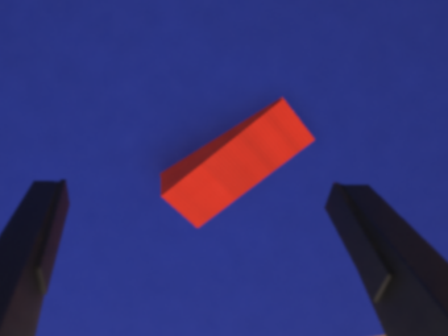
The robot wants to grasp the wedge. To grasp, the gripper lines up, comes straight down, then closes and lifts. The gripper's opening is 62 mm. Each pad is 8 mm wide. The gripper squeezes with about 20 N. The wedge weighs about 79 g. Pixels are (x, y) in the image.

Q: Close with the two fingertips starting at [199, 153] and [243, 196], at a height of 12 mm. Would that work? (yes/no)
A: yes
